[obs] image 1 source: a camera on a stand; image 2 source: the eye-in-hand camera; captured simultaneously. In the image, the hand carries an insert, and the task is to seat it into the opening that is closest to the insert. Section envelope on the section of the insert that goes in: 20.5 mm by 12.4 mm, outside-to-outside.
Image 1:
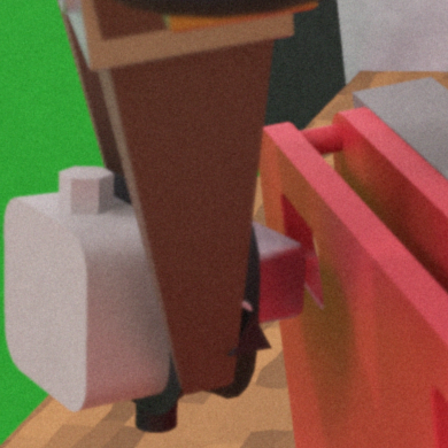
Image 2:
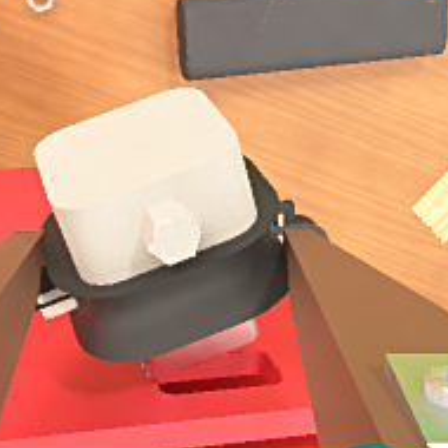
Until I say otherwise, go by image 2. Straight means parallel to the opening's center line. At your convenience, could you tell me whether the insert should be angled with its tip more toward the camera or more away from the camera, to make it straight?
Toward
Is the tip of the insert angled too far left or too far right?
Too far right
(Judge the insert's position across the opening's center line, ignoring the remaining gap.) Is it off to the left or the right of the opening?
left
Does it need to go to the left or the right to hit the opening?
right
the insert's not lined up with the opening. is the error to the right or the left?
to the left
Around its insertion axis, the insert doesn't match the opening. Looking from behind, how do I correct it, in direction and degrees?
Clockwise by 2°
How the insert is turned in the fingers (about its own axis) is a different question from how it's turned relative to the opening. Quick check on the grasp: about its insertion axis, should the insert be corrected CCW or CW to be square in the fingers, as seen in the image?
CW
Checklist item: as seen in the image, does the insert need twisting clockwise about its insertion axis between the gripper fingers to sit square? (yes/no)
Yes
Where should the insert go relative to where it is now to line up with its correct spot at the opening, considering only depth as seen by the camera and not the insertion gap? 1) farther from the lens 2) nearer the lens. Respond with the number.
1
